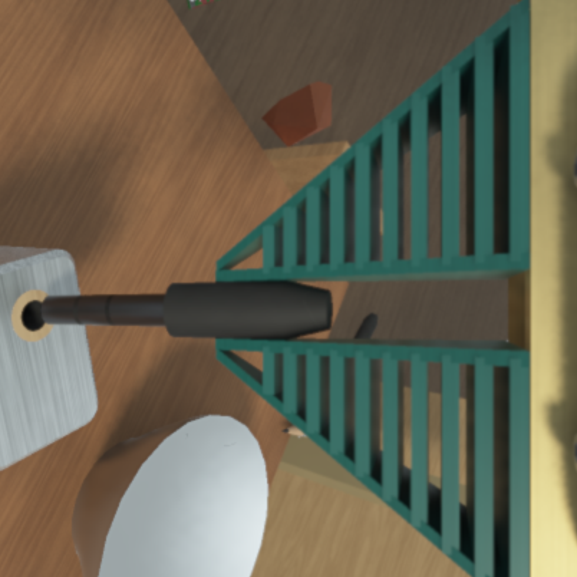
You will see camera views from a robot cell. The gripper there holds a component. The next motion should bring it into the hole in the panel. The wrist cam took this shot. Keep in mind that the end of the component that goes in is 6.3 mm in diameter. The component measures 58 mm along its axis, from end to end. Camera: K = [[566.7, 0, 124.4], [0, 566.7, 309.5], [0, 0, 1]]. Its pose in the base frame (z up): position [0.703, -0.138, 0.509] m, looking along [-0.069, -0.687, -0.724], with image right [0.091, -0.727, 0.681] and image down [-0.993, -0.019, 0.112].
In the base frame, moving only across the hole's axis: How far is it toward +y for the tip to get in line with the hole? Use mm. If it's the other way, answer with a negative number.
1
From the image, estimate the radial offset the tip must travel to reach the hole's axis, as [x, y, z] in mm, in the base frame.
[-1.7, 0.7, 0.0]
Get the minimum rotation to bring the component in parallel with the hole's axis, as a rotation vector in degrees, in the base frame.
[-18, -7, 0]
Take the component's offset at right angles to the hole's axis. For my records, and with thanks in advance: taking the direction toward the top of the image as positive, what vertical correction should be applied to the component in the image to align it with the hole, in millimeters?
-2 mm
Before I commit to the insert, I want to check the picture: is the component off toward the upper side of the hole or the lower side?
It's off toward the upper side in the picture.
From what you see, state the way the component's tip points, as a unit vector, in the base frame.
[-0.11, 0.31, -0.94]
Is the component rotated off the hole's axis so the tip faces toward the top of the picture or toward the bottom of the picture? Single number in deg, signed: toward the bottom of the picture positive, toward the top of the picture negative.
9
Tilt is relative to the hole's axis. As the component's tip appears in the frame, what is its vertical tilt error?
Tip tilted down
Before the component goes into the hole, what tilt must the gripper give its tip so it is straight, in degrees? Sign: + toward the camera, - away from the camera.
-17°
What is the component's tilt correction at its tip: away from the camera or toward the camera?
The tip needs 17° away from the camera.
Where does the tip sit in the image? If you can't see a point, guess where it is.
[46, 310]
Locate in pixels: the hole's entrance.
[34, 315]
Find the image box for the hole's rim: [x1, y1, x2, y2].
[20, 300, 47, 331]
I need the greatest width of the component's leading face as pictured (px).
20
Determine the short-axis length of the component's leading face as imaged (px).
12
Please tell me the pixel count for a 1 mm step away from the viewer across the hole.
3.8
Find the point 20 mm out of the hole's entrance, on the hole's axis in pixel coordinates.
[92, 328]
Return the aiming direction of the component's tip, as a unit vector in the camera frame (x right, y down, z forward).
[-0.88, 0.00, 0.48]
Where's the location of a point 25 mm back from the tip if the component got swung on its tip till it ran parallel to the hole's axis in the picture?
[125, 325]
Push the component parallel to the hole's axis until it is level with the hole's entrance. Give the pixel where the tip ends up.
[37, 308]
